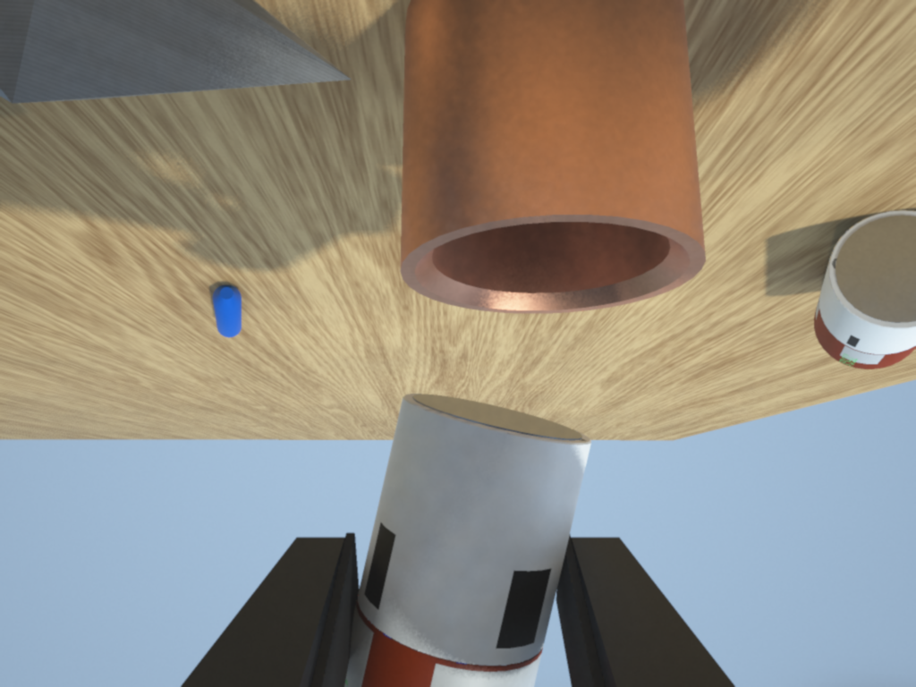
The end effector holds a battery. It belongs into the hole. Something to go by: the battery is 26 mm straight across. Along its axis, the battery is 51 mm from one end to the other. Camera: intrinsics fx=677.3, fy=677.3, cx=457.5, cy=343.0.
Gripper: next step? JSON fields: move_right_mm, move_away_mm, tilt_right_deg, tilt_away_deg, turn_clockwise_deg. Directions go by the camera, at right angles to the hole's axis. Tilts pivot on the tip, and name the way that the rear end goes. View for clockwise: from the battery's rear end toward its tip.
{"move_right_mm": 7.0, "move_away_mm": -13.3, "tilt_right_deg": 14, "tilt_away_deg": -13, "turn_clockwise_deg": 0}
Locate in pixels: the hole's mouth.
(548, 274)
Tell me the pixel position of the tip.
(497, 415)
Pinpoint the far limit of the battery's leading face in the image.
(504, 407)
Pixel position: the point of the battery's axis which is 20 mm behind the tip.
(464, 557)
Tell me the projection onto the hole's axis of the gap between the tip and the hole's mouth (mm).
15.3
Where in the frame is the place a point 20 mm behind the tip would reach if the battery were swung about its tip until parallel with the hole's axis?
(499, 569)
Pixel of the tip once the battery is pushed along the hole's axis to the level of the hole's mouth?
(495, 306)
